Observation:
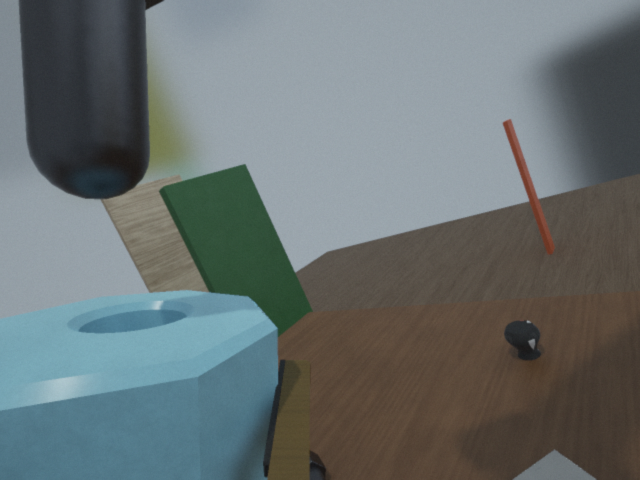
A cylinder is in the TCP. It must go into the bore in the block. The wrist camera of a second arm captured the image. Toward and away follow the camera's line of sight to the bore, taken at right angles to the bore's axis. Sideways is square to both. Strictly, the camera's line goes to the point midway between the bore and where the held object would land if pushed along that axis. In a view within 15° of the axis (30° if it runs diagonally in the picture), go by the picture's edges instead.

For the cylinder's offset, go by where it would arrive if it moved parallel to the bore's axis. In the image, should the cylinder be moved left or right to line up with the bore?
Right
